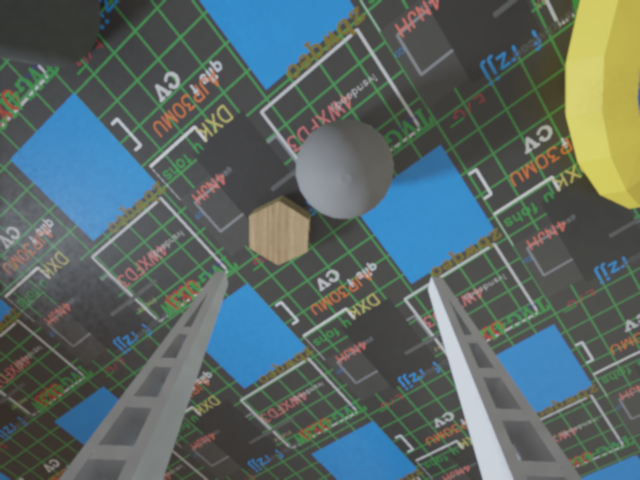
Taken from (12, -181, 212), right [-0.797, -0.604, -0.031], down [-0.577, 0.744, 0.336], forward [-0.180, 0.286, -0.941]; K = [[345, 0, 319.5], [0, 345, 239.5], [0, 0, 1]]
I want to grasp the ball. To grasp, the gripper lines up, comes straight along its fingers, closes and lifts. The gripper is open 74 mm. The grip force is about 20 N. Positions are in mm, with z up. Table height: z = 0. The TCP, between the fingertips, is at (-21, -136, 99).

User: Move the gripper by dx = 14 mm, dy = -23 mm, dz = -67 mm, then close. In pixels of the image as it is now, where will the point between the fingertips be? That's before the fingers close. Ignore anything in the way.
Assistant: (334, 177)

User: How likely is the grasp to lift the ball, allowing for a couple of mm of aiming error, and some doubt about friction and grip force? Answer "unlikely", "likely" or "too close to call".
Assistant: likely

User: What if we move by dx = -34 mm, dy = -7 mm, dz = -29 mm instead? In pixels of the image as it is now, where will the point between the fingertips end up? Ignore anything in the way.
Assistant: (395, 282)

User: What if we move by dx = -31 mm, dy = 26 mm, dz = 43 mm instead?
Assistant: (355, 473)

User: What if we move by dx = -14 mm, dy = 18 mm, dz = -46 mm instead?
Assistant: (328, 280)

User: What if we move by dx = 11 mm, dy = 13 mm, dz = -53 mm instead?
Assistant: (295, 240)

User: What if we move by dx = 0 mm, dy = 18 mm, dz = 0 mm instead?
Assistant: (298, 313)

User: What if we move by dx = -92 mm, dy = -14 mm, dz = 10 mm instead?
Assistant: (544, 401)

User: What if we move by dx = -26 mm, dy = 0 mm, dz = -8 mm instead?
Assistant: (378, 307)

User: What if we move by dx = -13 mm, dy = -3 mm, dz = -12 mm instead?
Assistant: (358, 279)
